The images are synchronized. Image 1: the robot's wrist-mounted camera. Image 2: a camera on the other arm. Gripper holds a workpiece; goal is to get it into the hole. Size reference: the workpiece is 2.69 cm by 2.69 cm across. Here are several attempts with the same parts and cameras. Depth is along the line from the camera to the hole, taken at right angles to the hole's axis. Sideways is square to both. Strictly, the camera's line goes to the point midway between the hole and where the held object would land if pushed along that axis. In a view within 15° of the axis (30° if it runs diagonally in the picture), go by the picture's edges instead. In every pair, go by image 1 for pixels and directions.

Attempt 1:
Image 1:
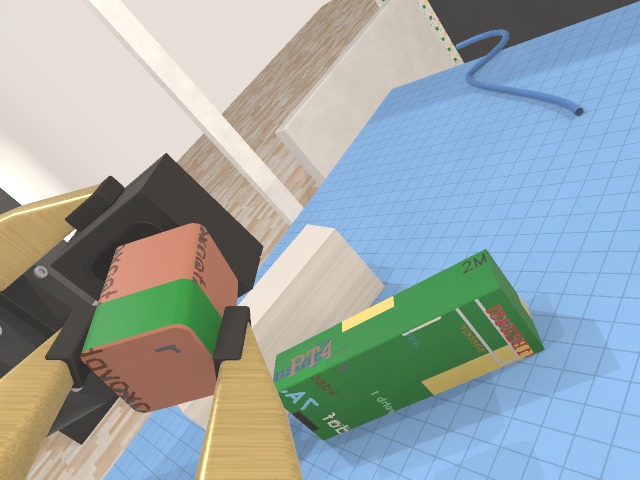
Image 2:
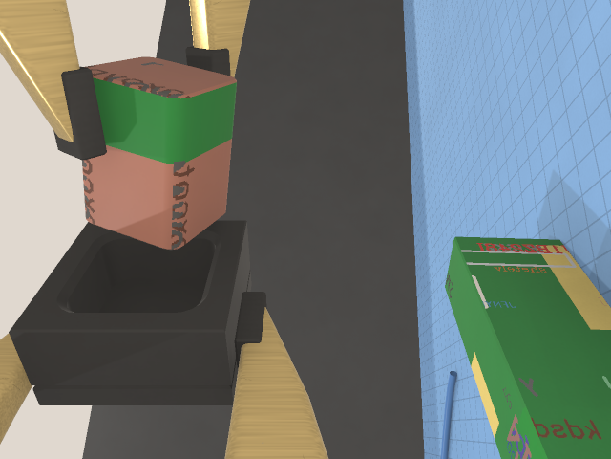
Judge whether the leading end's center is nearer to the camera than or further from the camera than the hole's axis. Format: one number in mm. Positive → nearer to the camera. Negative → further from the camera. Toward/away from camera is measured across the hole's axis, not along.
13

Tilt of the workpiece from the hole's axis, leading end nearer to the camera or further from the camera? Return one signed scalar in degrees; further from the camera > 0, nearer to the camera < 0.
0

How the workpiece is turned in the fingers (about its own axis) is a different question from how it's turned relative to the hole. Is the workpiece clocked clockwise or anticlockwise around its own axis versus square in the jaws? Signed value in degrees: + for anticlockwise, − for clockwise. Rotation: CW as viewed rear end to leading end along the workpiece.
19

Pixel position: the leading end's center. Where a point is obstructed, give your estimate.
[179, 267]

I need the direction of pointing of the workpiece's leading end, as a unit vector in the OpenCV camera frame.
[-0.08, -0.64, 0.76]

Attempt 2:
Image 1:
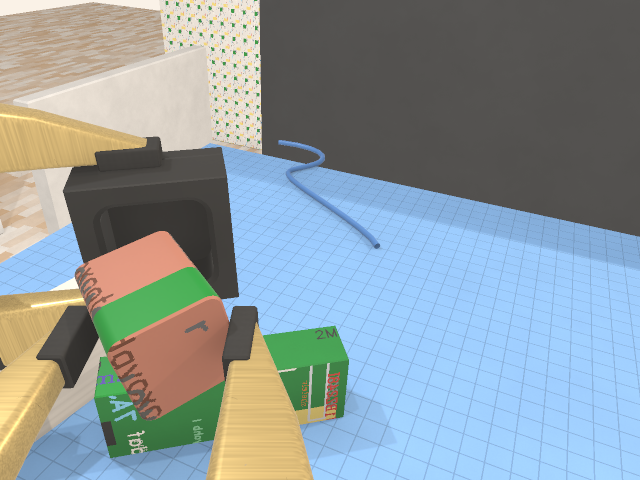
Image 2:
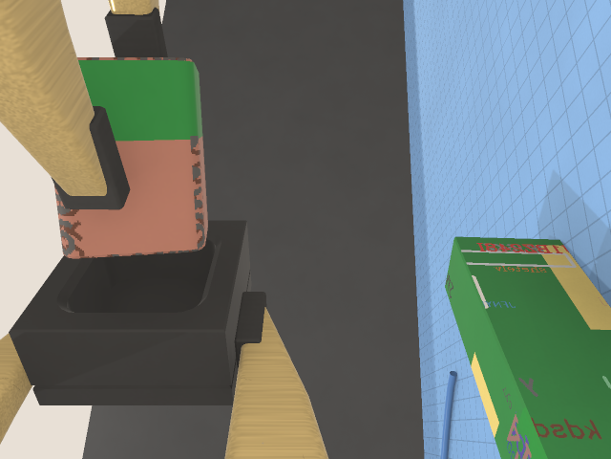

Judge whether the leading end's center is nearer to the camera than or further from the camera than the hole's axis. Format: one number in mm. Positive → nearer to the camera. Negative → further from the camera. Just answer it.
-5

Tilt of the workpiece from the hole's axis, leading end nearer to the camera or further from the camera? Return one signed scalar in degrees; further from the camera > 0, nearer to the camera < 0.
6

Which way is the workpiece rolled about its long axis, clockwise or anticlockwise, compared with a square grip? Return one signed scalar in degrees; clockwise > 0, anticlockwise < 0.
-10

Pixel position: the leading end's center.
[137, 284]

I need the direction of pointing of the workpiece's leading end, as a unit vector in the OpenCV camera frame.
[-0.54, -0.43, 0.72]

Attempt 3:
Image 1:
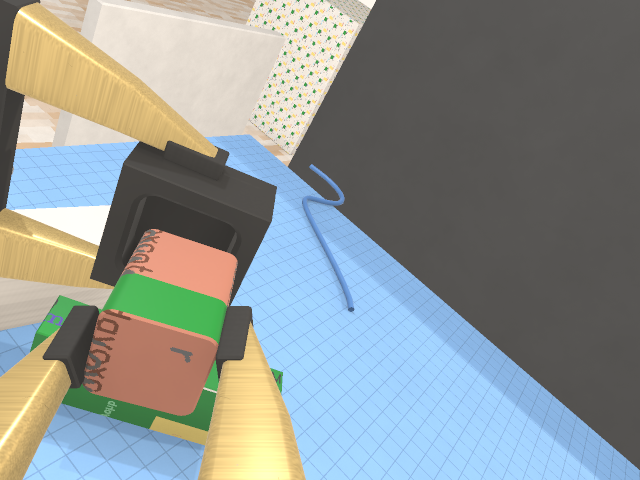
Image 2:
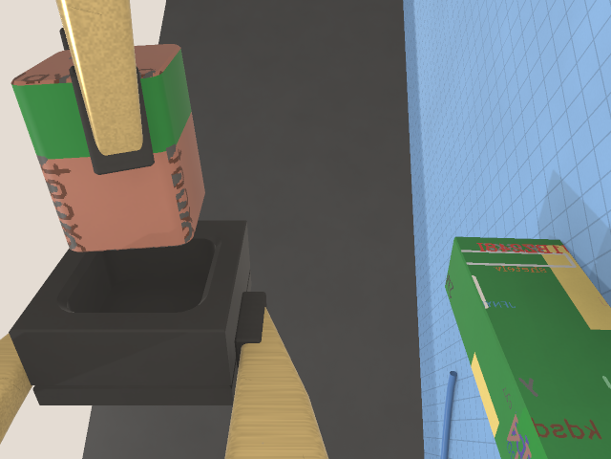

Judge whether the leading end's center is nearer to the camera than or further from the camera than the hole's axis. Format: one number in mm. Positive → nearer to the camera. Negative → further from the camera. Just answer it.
0

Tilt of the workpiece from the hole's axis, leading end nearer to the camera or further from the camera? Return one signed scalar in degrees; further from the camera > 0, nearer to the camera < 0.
2

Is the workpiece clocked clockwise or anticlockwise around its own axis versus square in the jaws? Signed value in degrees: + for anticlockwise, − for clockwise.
-22

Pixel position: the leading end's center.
[182, 277]

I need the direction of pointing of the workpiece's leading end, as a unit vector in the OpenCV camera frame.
[-0.02, -0.51, 0.86]

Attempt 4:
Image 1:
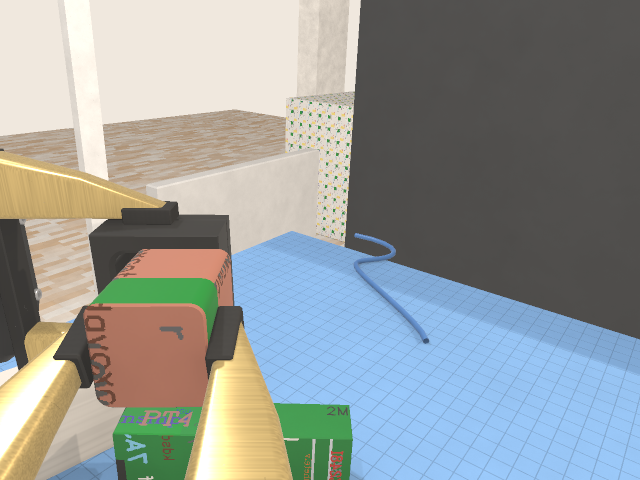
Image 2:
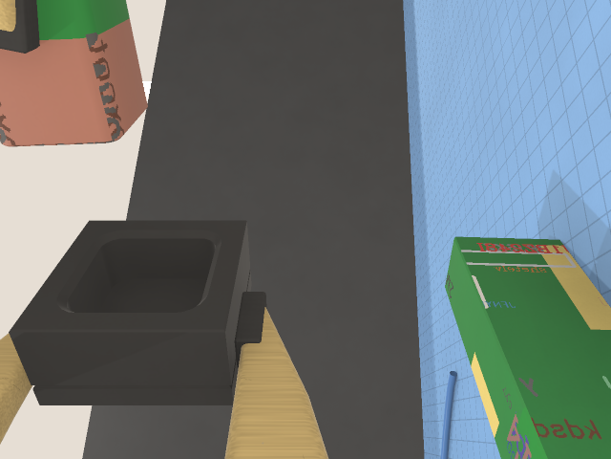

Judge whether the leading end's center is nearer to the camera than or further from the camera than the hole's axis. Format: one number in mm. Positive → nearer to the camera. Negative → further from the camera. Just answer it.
23

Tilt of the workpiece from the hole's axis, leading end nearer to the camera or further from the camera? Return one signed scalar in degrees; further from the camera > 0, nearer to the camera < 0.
2

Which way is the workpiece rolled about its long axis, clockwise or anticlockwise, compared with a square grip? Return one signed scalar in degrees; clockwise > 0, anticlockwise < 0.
0

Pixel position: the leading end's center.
[186, 291]

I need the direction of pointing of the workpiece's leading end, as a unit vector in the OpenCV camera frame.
[-0.01, -0.32, 0.95]

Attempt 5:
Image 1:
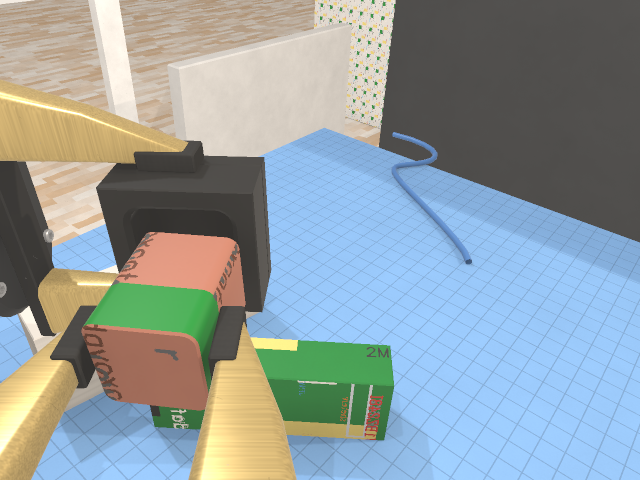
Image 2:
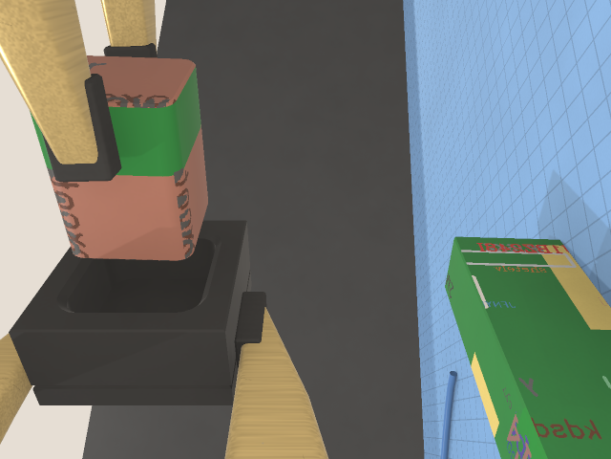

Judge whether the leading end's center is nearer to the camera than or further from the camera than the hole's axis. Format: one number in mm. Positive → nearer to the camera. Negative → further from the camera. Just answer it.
3

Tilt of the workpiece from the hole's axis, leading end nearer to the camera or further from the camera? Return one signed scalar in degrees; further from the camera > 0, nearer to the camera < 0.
-4

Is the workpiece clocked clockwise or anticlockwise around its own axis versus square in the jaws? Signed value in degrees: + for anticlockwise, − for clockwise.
0

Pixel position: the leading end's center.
[196, 271]

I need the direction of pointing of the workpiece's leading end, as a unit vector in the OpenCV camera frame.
[0.13, -0.59, 0.80]
